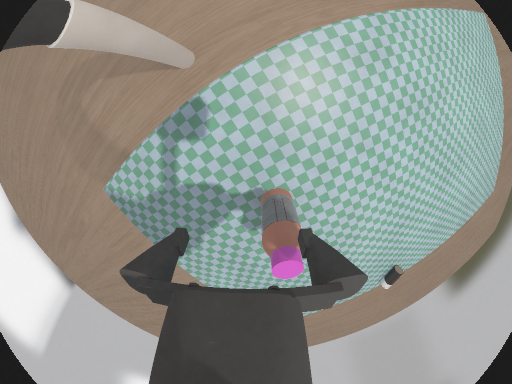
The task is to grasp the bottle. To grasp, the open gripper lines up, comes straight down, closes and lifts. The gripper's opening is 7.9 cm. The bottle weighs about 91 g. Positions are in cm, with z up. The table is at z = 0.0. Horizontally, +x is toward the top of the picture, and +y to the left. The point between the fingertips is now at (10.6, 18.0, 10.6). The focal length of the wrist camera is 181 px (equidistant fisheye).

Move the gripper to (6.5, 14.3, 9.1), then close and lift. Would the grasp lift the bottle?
Yes

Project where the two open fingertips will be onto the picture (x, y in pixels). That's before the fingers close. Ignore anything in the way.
(242, 255) and (326, 251)

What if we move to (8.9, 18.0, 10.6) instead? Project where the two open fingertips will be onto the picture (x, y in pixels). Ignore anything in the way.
(193, 249) and (295, 250)

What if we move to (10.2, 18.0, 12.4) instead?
(182, 254) and (302, 256)

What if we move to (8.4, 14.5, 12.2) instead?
(236, 271) and (340, 265)

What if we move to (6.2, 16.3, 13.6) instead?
(214, 300) and (316, 297)
